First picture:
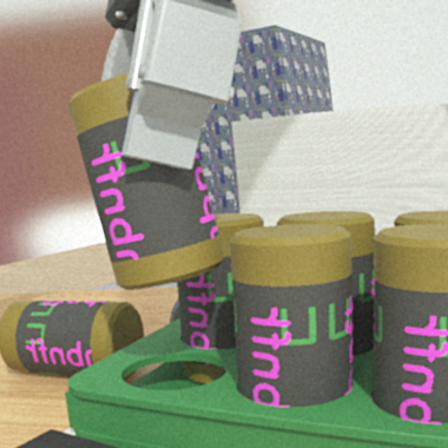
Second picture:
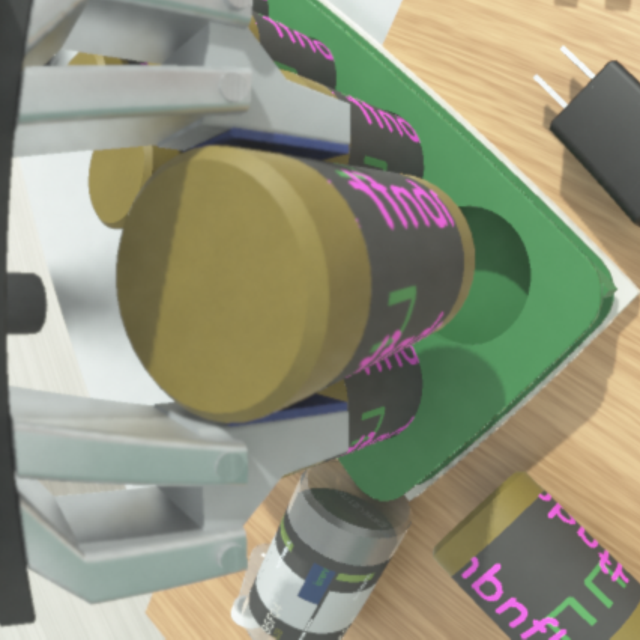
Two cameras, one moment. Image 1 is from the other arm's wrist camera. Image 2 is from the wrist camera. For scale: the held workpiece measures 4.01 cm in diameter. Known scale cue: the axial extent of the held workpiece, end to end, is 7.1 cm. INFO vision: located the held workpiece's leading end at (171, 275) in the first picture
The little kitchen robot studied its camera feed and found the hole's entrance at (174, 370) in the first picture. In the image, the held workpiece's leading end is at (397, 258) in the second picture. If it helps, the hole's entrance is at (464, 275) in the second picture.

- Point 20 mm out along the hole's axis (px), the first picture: (170, 320)
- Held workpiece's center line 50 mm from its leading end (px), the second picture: (280, 276)
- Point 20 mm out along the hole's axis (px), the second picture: (433, 275)
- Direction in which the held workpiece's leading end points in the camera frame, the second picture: [0.48, -0.02, 0.88]
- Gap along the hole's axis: 37.5 mm
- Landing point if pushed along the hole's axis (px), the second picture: (462, 261)
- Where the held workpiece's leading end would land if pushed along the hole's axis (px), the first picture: (179, 373)
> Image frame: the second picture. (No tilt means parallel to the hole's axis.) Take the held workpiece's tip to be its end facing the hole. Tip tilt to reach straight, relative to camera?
8° toward the camera.
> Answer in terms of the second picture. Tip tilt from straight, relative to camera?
8° away from the camera.
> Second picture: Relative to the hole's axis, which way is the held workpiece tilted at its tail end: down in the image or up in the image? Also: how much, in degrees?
Down, 5 deg
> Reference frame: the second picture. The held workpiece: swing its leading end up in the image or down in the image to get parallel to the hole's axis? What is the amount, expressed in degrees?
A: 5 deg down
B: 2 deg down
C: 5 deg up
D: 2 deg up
A
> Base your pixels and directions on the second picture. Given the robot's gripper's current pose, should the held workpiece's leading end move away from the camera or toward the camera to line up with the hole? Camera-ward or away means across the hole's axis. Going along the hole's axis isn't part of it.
Toward
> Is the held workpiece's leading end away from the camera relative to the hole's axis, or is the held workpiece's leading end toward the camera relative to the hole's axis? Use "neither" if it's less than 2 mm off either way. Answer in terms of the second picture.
neither
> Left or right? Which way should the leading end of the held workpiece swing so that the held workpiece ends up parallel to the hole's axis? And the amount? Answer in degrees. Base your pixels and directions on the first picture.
Left, 9 deg
